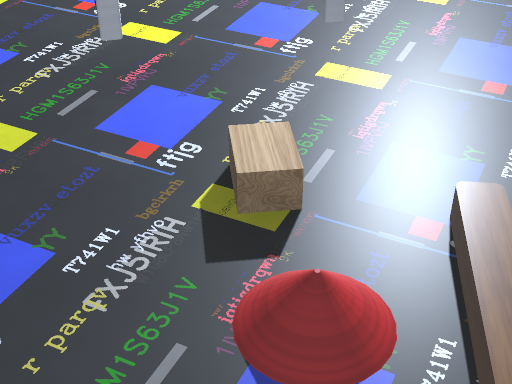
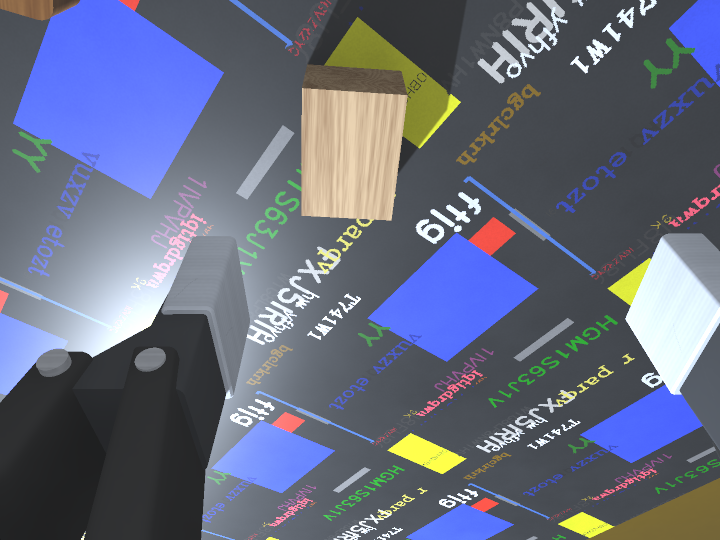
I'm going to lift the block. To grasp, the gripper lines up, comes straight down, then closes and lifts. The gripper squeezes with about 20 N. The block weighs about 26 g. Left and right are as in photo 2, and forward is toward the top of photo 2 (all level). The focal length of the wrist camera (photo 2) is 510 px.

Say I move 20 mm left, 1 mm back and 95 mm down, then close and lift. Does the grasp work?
Yes.

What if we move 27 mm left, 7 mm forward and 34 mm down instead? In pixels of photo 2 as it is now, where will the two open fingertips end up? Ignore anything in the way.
(161, 184) and (498, 182)
